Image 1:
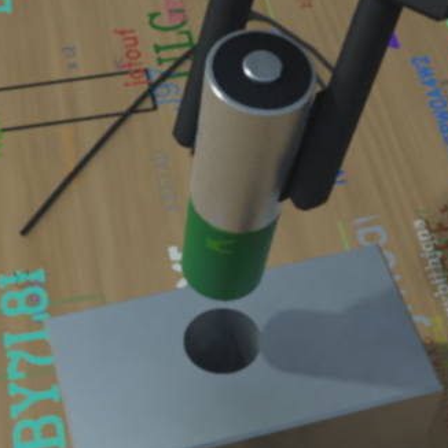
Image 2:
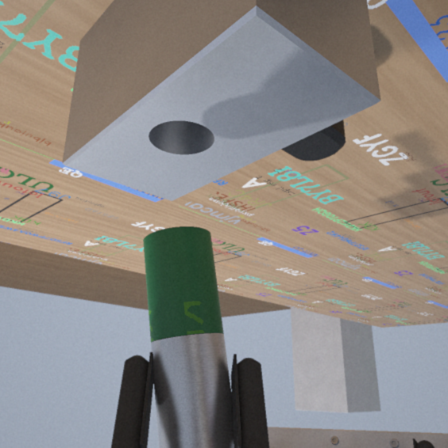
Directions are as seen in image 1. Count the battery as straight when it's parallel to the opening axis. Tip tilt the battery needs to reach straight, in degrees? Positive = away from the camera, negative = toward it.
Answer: -5°

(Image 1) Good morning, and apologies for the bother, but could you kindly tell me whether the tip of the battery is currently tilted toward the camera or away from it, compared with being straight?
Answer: Away

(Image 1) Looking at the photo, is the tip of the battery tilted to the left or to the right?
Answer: To the left.
